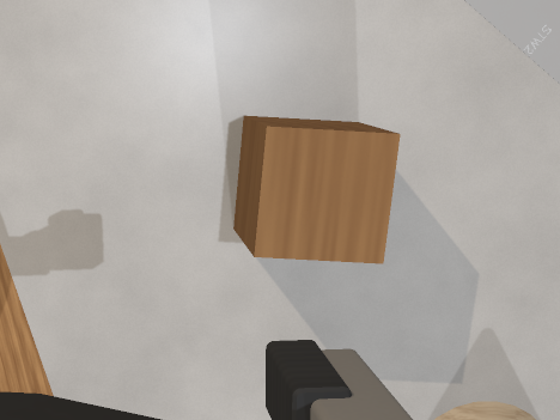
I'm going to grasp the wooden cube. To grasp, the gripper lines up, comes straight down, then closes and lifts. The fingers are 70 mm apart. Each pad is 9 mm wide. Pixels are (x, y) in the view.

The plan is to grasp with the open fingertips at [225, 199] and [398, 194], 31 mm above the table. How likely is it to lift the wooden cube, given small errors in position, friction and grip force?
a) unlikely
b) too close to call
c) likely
c
